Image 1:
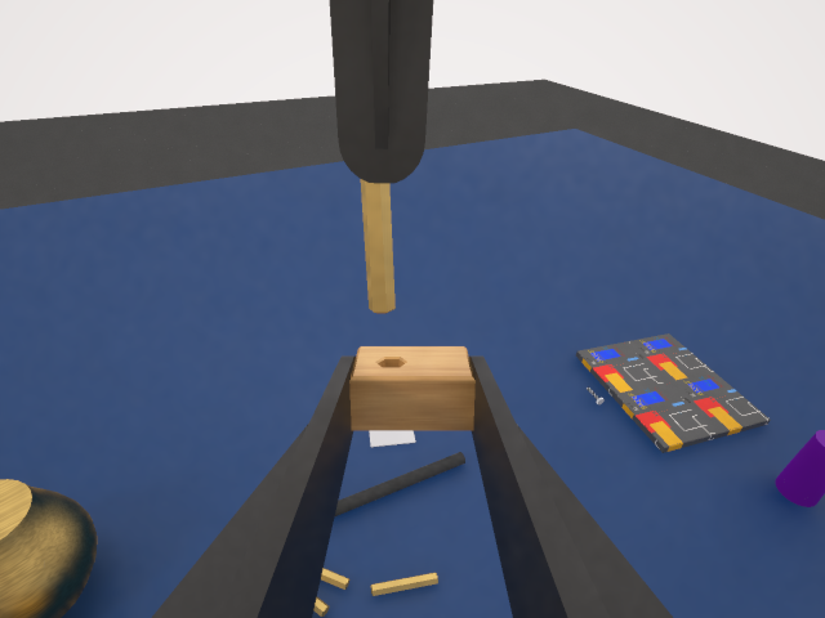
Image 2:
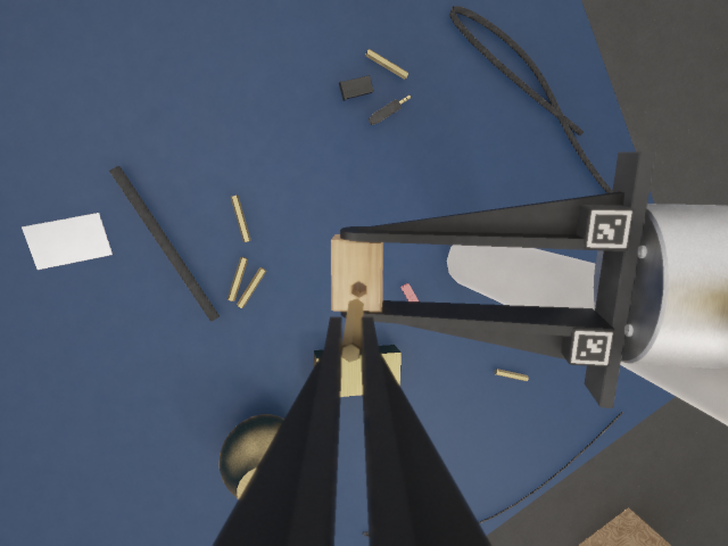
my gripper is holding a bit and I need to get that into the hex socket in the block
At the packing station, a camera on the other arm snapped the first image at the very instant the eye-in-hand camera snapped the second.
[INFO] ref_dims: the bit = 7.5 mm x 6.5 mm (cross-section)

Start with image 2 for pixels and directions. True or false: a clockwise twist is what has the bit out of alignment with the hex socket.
True

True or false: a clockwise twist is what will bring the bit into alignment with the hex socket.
False

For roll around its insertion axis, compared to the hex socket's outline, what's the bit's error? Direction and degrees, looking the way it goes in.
Clockwise 7°

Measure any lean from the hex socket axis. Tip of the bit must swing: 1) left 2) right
2

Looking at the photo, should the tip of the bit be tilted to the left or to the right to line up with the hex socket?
To the right.

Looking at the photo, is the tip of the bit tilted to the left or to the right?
To the left.

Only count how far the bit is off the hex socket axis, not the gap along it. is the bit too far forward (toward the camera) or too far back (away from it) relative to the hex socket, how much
too far back, 2 mm

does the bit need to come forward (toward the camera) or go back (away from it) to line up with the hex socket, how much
forward, 2 mm
